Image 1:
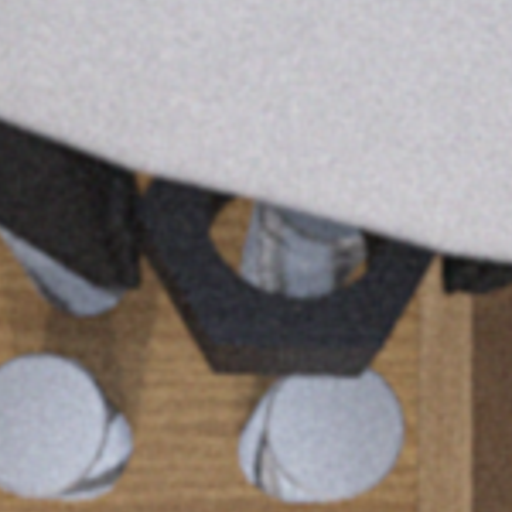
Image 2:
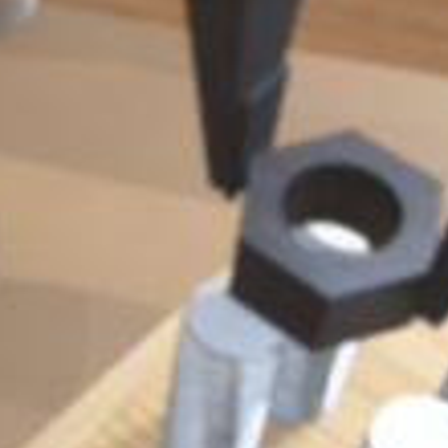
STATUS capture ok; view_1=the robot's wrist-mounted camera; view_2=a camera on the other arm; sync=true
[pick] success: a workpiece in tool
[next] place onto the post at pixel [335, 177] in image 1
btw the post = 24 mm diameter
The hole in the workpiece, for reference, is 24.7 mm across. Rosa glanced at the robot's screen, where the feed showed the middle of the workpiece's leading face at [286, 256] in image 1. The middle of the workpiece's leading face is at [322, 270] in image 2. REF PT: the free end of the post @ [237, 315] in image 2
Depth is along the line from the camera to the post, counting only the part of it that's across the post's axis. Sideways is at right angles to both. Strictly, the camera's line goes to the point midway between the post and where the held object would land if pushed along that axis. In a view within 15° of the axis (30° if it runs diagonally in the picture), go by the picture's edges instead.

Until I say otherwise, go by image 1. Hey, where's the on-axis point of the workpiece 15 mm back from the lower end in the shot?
[295, 223]

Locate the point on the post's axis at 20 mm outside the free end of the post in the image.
[355, 136]

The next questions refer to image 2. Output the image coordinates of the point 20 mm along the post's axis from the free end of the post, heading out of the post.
[252, 252]

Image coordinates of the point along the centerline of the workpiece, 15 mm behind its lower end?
[336, 225]

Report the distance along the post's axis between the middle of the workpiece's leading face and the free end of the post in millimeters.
8.2 mm

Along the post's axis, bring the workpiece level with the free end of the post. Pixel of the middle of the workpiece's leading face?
[314, 295]

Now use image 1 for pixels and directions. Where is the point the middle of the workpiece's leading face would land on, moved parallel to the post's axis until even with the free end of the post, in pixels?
[281, 268]

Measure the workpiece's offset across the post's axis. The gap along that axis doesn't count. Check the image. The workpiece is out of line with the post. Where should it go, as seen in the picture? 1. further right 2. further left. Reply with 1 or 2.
1

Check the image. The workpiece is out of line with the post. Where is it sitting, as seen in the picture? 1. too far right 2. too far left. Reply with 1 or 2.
2

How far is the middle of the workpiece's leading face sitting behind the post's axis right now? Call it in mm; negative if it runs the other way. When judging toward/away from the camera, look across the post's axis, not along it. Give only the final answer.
-18.3

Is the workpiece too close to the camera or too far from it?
Too close

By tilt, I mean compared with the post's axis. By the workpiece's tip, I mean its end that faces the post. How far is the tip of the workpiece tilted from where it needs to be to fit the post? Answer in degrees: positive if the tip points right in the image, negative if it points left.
+3°

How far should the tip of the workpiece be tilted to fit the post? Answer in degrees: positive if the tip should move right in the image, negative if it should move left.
-3°

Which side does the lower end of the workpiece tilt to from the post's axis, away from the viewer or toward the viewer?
toward

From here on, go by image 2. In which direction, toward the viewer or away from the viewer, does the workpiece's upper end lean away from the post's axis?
toward

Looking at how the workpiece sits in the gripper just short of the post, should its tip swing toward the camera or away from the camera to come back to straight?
Its tip should swing 4° toward the camera.
